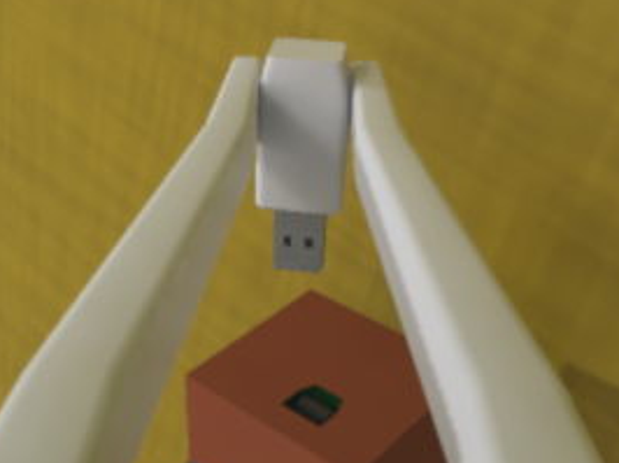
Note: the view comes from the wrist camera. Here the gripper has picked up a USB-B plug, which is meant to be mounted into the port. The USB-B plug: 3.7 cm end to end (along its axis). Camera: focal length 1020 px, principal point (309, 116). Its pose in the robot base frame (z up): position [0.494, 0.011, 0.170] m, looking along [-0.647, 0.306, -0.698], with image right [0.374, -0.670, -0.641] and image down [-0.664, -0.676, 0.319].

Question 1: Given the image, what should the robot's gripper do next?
Twist the USB-B plug 32.8 degrees clockwise, as seen from its back end. Shift the USB-B plug 3.0 mm right and 5.9 mm toward the camera. Then push it straight in.
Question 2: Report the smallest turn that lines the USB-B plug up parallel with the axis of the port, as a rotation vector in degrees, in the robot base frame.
[1, -1, 0]
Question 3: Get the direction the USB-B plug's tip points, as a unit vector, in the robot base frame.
[-0.88, -0.47, 0.03]
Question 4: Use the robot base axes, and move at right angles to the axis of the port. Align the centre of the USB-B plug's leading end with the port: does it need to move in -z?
No
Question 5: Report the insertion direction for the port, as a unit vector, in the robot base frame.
[-0.88, -0.47, 0.00]
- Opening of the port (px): (315, 403)
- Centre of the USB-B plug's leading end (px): (300, 260)
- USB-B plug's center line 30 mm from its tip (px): (306, 93)
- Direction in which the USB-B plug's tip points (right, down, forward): [-0.03, 0.91, 0.41]
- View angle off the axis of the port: 49.0 degrees
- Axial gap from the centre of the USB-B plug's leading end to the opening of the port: 25.1 mm
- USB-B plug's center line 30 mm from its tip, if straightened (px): (302, 95)
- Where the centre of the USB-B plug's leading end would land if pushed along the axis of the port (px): (298, 380)
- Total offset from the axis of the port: 6.6 mm
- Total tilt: 1.5 degrees
